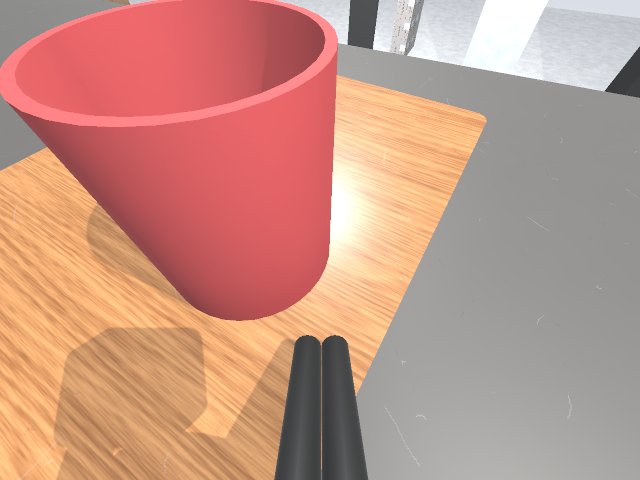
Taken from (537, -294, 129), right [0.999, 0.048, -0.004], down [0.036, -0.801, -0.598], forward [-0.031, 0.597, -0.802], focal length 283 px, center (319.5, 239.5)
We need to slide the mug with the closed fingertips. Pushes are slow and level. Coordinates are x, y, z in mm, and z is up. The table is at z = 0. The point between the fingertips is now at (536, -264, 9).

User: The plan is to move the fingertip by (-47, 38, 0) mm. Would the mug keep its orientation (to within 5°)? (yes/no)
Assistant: no

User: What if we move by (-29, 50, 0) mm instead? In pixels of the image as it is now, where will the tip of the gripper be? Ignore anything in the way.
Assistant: (269, 252)

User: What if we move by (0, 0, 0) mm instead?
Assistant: (322, 358)

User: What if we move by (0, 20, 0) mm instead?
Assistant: (323, 310)
